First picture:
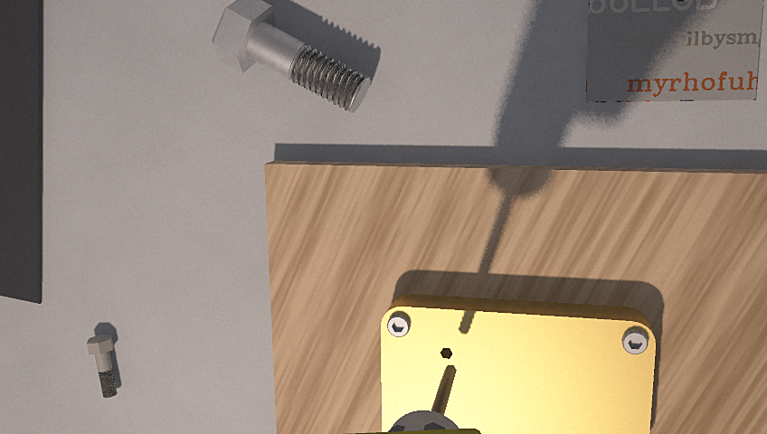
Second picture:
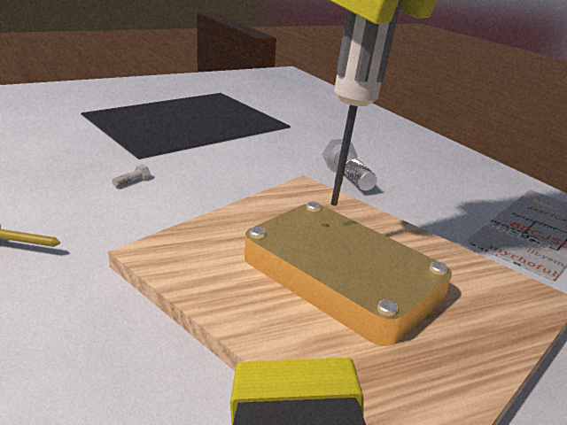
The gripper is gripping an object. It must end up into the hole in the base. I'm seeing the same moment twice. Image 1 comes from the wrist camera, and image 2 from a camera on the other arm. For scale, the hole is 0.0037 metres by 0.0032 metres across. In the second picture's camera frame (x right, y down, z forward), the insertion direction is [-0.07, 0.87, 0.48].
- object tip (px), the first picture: (450, 369)
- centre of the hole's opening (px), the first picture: (446, 353)
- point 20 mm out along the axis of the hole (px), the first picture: (435, 382)
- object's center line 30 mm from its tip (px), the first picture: (436, 414)
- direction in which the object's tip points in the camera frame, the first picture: [0.20, -0.14, 0.97]
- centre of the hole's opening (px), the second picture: (325, 225)
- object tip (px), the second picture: (333, 204)
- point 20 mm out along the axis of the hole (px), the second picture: (330, 184)
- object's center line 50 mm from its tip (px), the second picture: (357, 87)
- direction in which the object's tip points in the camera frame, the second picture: [-0.13, 0.88, 0.45]
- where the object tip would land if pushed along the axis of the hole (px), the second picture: (330, 227)
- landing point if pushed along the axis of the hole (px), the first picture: (456, 353)
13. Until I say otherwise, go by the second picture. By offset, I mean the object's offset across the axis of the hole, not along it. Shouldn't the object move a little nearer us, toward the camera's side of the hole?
No
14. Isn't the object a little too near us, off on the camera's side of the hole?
Yes
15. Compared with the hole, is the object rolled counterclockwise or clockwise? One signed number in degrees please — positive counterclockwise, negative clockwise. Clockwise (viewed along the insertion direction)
2
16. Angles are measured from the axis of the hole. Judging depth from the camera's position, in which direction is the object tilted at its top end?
Away from the camera's position
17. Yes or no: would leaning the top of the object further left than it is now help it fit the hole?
yes
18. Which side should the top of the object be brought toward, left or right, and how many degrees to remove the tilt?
Left, 3°
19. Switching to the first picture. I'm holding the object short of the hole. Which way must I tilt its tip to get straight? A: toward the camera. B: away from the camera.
A
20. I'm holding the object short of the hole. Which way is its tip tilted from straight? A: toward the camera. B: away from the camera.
B
